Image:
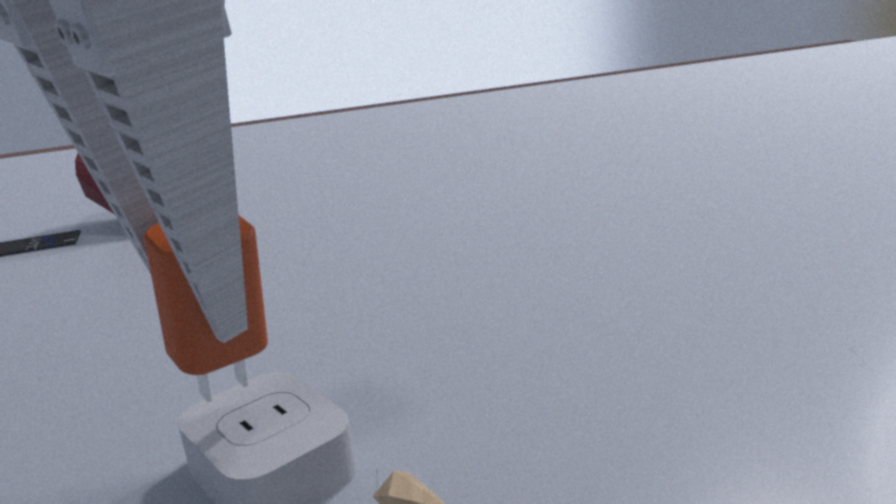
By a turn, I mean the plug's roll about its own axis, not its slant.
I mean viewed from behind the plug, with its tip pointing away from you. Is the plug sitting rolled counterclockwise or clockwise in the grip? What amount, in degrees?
7.0° clockwise
